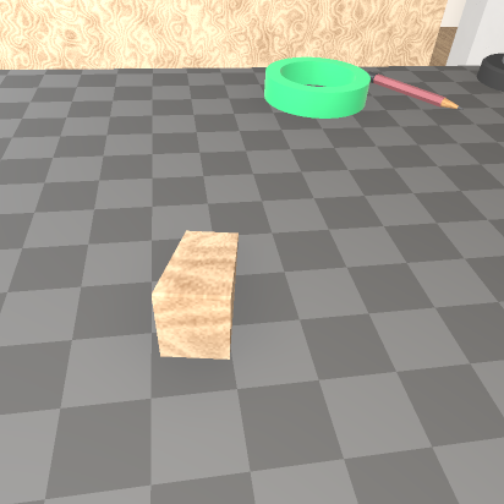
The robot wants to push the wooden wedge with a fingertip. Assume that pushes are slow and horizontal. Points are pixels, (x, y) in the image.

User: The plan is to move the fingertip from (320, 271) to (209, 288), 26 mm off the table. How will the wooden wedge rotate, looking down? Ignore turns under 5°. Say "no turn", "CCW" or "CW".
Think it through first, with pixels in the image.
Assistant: In the image, it goes mostly left.
The center of mass is at (201, 287). Projected to the push's height, it's at (200, 269).
The push's line passes below the center of mass.
Pushing left, below the center of mass, turns it clockwise.
Answer: CW
